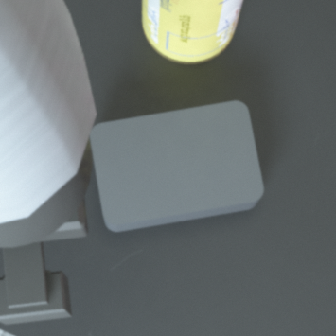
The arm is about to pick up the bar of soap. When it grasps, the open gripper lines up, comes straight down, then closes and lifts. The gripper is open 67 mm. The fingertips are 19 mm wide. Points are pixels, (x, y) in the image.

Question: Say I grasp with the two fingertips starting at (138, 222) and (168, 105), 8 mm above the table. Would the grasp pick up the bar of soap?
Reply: No
